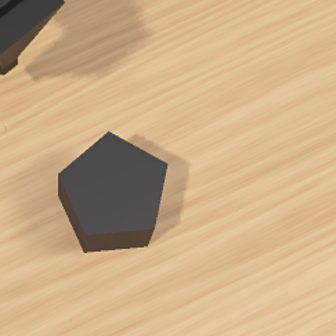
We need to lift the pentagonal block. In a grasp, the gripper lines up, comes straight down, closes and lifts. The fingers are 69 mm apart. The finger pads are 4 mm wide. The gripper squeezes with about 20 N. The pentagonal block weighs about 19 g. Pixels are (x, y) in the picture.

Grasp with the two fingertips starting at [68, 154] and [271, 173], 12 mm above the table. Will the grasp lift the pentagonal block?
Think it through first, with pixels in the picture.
Way in: clear.
The fingers overlap it by 14 mm from their tips.
They only catch its edge, so the first finger pushes it aside.
Answer: No.
